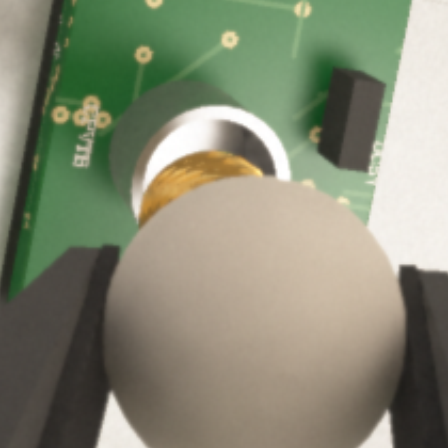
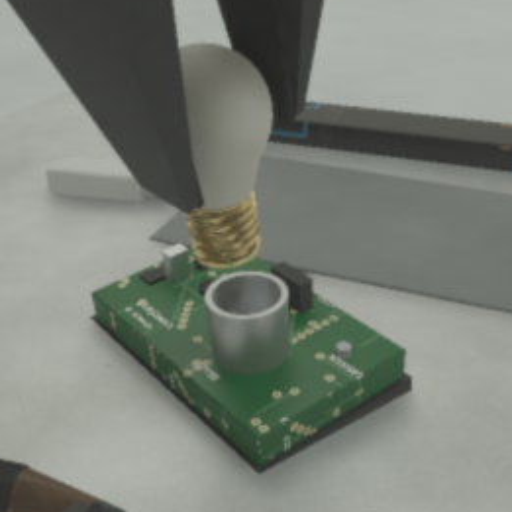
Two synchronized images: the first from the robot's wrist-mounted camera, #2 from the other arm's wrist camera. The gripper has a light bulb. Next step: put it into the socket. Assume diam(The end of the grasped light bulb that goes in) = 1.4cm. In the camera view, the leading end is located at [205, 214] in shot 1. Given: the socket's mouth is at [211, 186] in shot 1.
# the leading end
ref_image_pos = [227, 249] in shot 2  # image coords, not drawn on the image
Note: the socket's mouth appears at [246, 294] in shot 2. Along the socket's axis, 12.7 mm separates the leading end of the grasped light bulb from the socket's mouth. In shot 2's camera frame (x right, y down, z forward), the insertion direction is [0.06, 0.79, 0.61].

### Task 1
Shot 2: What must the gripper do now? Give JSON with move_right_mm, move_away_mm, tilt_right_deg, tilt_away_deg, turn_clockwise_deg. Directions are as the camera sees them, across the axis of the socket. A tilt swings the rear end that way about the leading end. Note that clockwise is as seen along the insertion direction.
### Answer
{"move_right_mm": 3.2, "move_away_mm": 2.0, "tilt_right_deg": 3, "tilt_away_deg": 5, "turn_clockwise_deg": 0}

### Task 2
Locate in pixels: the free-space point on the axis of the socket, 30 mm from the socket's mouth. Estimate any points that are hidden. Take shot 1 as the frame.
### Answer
[291, 277]

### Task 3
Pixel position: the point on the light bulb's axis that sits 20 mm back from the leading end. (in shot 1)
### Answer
[236, 286]

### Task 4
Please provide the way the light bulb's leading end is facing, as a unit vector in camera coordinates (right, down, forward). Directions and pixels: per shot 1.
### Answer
[-0.20, -0.11, 0.97]

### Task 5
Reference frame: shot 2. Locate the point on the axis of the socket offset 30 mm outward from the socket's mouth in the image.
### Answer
[236, 164]

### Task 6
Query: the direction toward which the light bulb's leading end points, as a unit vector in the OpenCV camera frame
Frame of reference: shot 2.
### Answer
[0.11, 0.73, 0.67]

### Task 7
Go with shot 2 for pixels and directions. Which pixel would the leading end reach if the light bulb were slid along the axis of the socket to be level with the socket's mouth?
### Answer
[231, 300]

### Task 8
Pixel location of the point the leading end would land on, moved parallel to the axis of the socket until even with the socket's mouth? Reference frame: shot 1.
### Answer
[178, 180]

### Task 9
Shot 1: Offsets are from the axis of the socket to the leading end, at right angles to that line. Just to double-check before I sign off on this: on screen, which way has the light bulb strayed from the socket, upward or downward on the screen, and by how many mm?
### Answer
Upward, 0.9 mm

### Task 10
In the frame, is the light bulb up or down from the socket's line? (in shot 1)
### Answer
It's up from the line in the frame.
